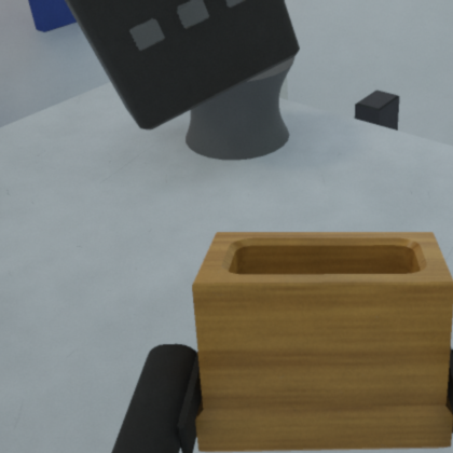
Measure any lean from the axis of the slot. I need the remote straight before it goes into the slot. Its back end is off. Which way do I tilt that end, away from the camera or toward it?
Away from the camera.
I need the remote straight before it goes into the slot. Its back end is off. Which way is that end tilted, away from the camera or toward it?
Toward the camera.
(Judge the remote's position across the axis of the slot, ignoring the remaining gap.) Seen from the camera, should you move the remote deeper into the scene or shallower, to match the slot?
Shallower
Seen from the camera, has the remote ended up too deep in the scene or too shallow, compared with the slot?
Too deep
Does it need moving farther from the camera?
No.
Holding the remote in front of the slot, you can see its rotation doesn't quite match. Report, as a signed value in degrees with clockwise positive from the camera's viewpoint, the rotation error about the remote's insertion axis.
-26 degrees
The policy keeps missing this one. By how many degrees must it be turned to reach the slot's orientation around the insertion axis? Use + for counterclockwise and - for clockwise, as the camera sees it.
-26°
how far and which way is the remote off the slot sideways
22 mm left
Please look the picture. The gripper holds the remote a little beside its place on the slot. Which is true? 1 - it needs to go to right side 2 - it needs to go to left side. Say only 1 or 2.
1
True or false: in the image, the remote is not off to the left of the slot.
False
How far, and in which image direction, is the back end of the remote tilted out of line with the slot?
17° to the left
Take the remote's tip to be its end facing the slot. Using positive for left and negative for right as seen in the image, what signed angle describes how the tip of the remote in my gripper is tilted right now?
-17°
